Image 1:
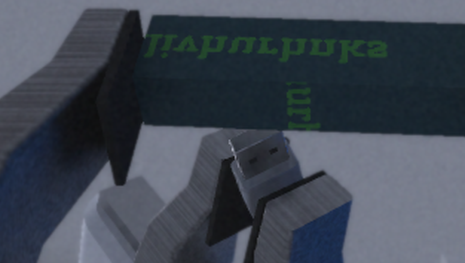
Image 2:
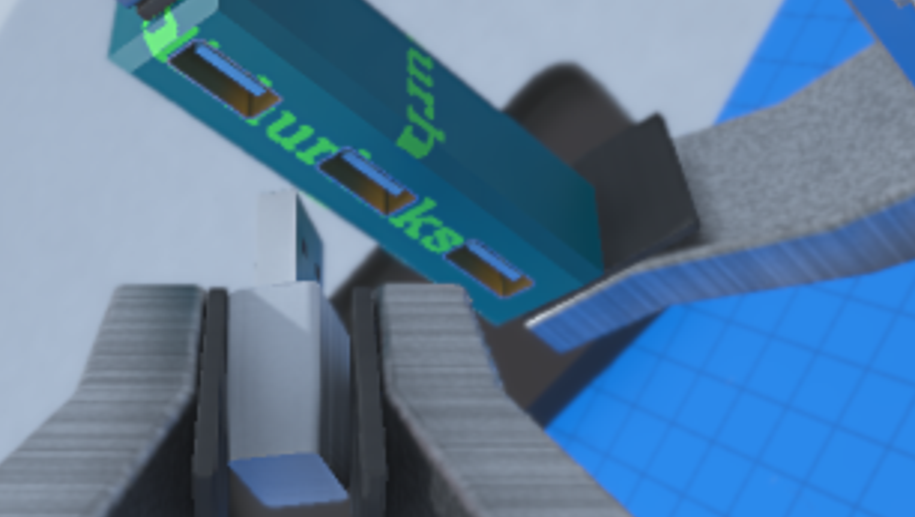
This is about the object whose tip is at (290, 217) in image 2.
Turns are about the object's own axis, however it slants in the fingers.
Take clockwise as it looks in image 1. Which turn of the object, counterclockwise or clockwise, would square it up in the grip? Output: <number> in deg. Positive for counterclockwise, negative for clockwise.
16

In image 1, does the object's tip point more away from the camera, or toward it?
toward

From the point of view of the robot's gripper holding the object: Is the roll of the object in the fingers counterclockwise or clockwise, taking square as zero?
counterclockwise
